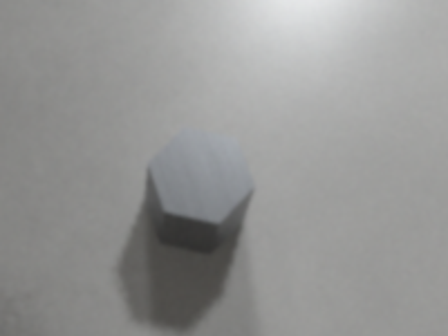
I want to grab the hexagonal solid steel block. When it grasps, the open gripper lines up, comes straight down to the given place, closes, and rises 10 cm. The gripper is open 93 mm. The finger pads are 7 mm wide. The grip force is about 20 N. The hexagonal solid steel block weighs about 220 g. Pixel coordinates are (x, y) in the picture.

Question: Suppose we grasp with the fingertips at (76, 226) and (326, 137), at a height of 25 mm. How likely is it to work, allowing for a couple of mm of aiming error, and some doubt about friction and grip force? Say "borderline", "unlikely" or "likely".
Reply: likely
